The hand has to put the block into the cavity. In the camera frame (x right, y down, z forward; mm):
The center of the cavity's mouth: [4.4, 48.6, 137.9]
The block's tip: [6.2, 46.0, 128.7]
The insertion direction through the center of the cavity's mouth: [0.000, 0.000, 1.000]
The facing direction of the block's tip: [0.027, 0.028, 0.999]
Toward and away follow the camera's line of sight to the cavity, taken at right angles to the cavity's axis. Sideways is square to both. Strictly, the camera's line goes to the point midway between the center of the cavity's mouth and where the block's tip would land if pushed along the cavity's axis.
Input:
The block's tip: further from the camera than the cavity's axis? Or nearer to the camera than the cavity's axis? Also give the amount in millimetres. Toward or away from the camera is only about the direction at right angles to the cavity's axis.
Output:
nearer, 2 mm
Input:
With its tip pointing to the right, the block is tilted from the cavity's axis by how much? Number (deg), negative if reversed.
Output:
1
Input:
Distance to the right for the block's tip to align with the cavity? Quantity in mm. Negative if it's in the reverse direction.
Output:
-2
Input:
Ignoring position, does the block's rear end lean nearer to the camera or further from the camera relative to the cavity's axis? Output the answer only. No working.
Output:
nearer
